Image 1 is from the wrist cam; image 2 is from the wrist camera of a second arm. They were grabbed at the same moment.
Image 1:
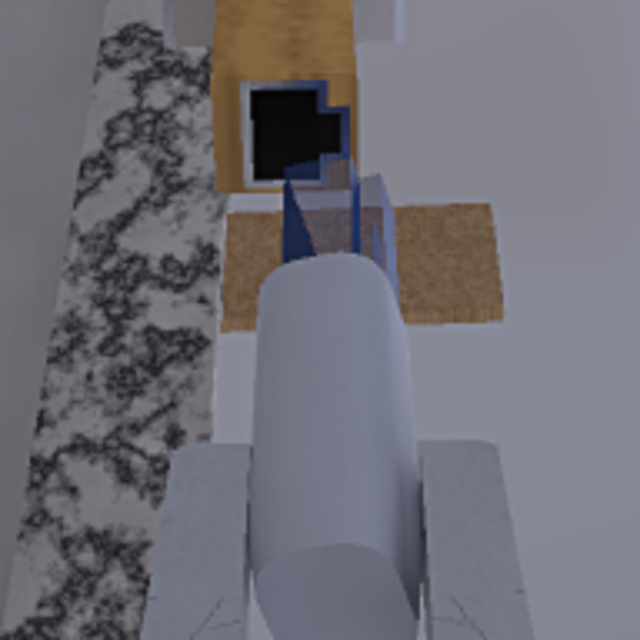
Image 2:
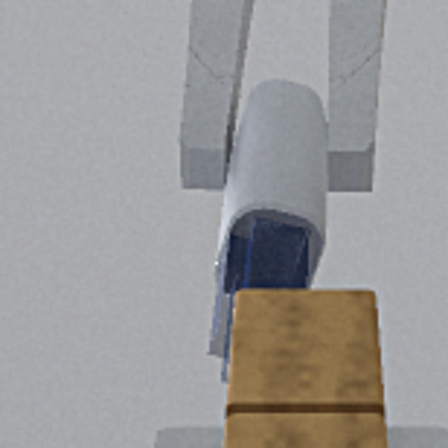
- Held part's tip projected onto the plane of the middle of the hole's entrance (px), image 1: (331, 167)

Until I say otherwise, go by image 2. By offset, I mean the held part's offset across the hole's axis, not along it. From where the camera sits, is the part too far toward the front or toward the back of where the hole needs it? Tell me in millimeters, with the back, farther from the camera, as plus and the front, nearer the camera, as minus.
+4.5 mm

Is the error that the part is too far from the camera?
Yes
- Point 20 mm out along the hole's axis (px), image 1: (286, 284)
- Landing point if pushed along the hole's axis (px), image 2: (261, 384)

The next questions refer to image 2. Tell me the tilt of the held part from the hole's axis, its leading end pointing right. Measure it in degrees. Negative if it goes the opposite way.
-1

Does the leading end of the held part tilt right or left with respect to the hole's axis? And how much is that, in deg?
Left, 1 degree
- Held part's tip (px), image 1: (333, 203)

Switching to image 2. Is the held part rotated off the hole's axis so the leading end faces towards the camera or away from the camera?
Away

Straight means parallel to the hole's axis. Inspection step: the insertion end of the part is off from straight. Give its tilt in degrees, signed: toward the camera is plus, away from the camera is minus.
-2°
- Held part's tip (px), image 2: (262, 350)
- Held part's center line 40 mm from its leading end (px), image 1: (336, 560)
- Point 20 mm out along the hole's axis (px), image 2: (305, 233)
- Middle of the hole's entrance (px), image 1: (285, 134)
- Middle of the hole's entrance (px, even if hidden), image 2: (305, 349)
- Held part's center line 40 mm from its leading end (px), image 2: (278, 140)

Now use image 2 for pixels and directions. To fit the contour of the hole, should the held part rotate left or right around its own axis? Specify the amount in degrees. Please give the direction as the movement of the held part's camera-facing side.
Left, 15 degrees

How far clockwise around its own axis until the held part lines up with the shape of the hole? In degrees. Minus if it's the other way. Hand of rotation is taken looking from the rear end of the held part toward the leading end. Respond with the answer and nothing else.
+15
